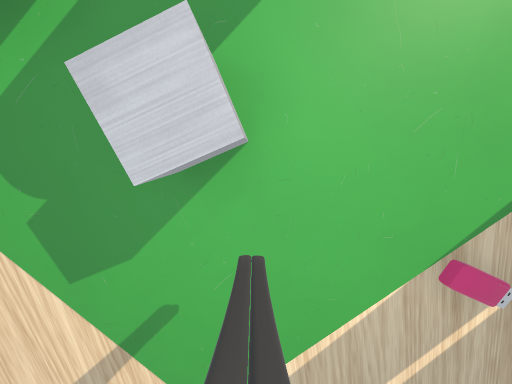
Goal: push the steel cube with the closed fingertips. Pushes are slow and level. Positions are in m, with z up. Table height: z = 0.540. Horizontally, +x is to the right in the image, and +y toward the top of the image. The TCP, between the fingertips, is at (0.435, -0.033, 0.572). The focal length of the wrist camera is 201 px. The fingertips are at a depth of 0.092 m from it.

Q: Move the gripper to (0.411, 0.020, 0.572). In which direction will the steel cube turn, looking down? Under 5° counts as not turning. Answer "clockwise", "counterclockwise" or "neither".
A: neither
